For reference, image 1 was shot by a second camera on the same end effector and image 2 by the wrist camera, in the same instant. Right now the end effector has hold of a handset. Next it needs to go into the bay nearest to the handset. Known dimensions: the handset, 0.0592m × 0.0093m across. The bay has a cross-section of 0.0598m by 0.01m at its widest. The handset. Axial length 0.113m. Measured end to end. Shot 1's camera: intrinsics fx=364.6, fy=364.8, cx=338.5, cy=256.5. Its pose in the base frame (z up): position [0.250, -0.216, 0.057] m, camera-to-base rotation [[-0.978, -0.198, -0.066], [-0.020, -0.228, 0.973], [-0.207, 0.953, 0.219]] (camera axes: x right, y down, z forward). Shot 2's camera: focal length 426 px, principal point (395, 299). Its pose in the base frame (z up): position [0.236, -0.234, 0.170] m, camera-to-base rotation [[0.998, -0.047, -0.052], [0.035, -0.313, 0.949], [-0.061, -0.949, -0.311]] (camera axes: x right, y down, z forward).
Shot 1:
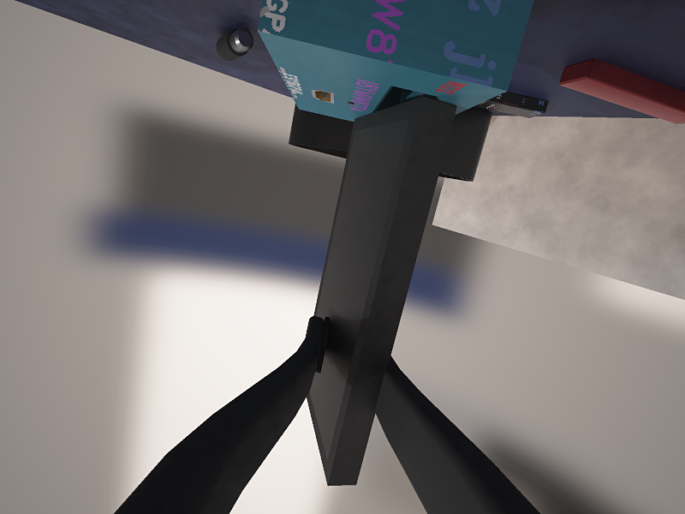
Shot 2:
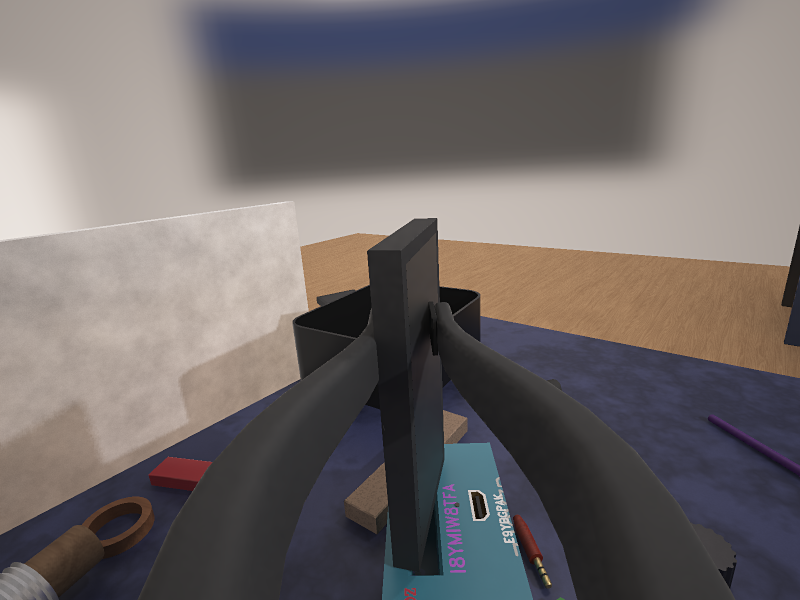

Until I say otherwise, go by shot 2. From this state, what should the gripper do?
Twist the handset 13 degrees counterclockwise, as seen from its back end. Then push it straight in.
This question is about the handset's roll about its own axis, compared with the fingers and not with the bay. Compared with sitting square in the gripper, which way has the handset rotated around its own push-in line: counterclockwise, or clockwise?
It has rotated clockwise, by 14 degrees.
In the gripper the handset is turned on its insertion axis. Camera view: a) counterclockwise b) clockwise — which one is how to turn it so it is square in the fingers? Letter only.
a
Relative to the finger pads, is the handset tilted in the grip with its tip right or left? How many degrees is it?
0 degrees
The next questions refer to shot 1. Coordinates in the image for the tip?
(394, 113)
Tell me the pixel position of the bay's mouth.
(393, 112)
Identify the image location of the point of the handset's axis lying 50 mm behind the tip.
(359, 263)
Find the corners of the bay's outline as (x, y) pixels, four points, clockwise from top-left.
(394, 87), (435, 97), (393, 127), (369, 121)
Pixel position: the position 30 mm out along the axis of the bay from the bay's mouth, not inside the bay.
(372, 206)
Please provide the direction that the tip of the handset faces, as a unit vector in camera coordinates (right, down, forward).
[0.21, -0.95, -0.22]
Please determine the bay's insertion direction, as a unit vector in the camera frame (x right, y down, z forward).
[0.21, -0.95, -0.22]
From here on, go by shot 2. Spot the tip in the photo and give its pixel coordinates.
(422, 505)
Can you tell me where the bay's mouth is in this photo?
(423, 506)
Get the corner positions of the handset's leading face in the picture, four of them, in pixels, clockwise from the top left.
(425, 457), (444, 459), (419, 572), (393, 567)
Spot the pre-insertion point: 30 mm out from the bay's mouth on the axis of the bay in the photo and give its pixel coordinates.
(420, 444)
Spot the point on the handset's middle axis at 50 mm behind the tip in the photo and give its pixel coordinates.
(417, 399)
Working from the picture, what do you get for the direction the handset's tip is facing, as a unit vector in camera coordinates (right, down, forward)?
[0.06, 0.95, 0.31]
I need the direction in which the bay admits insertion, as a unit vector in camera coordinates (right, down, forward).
[0.06, 0.95, 0.31]
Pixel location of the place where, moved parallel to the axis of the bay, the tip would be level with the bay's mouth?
(422, 506)
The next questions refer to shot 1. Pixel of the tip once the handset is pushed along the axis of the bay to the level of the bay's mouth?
(394, 112)
